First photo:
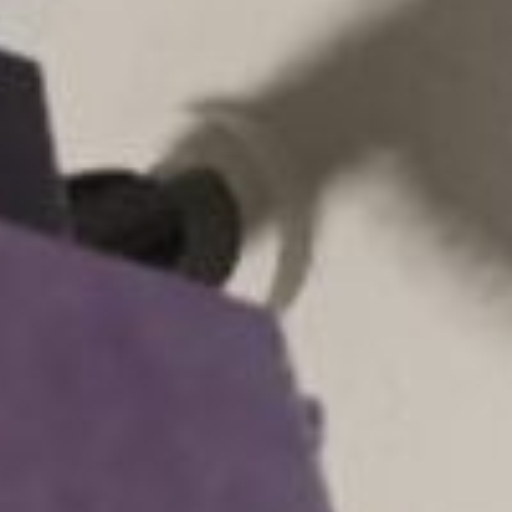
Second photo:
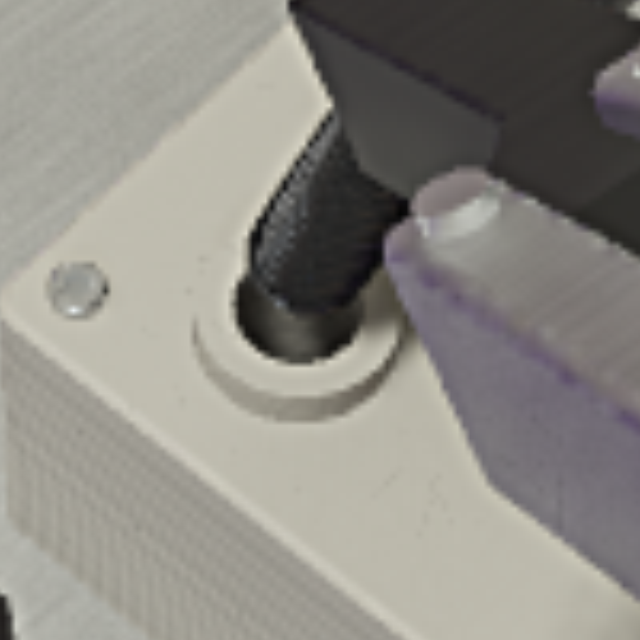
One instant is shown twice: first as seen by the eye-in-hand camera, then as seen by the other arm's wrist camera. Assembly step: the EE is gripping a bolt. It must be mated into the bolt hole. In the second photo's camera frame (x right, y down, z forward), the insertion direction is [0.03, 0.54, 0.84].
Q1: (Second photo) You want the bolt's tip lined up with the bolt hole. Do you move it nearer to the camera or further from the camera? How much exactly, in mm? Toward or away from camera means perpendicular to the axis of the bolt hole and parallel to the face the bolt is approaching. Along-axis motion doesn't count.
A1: 0.1 mm further

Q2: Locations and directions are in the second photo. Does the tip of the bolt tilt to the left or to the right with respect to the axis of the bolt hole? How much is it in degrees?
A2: 15° left

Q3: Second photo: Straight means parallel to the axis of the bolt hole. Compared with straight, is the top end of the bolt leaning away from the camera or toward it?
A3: Toward

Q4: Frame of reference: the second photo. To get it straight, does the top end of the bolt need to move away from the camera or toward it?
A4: Away
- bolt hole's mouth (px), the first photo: (183, 229)
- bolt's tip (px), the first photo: (123, 237)
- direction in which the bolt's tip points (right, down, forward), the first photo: [0.45, 0.07, 0.89]
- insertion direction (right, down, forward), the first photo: [0.67, 0.05, 0.74]
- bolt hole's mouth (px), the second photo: (298, 307)
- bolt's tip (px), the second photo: (303, 263)
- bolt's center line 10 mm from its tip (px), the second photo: (344, 204)
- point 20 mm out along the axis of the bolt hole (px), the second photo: (312, 168)
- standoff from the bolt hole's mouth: 6.8 mm
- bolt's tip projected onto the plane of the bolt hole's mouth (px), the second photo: (298, 308)
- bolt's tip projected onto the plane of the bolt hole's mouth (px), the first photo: (184, 230)
